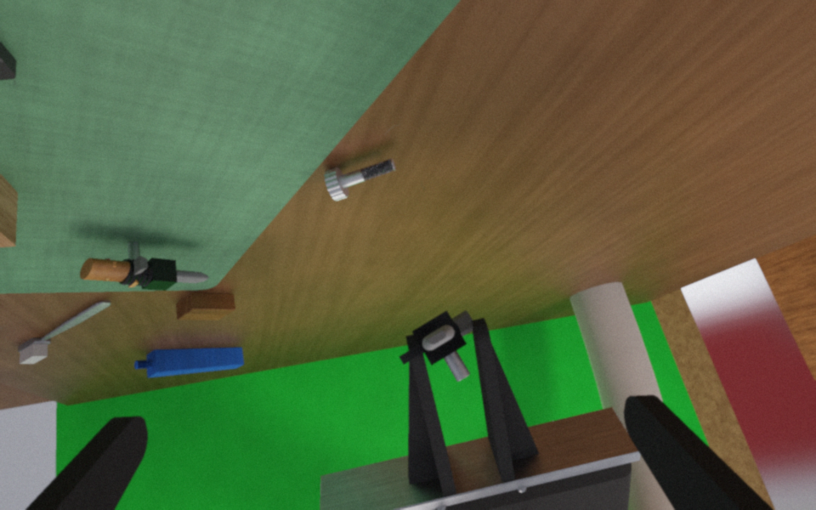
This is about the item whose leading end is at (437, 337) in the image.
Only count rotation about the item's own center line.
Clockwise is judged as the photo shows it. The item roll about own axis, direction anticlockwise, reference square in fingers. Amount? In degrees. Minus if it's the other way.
17
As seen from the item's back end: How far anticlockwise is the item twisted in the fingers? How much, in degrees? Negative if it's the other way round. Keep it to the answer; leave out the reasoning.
-17
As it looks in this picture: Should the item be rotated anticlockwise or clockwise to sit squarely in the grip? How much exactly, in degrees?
17° clockwise
